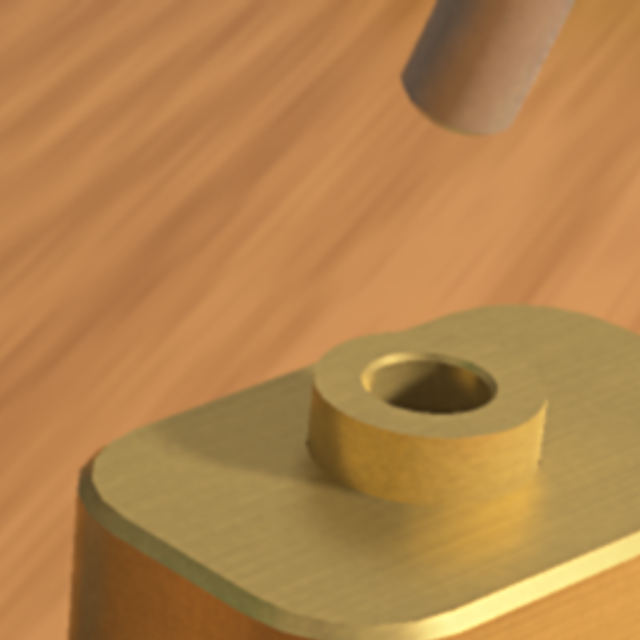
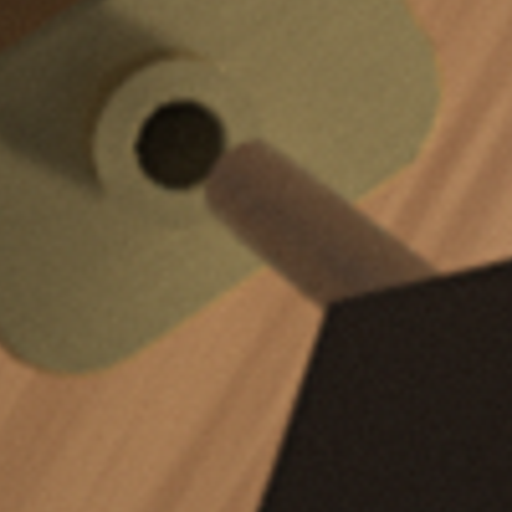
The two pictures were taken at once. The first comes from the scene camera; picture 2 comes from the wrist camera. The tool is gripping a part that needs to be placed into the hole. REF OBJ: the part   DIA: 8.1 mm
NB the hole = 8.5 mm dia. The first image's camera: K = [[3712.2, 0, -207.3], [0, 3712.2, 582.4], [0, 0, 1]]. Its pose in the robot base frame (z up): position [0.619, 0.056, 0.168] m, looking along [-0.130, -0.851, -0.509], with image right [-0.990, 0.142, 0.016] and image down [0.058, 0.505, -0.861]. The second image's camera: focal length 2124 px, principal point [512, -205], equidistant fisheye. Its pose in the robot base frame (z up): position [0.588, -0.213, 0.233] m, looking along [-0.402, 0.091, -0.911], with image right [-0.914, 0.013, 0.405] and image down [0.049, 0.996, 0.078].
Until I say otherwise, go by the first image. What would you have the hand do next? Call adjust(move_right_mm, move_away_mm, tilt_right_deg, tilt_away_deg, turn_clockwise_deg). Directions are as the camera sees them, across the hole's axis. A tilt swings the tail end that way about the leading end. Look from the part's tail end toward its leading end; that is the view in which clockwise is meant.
adjust(0.6, -1.8, -17, 8, 0)
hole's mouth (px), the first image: [429, 383]
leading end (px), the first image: [452, 107]
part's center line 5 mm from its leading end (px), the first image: [482, 46]
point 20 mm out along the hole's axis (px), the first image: [460, 116]
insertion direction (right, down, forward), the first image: [-0.02, 0.86, 0.51]
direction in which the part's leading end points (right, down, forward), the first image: [-0.28, 0.72, 0.64]
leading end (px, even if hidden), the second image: [241, 179]
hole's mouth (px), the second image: [180, 145]
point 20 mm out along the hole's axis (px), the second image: [243, 201]
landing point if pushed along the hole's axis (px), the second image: [179, 126]
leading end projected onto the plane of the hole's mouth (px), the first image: [422, 370]
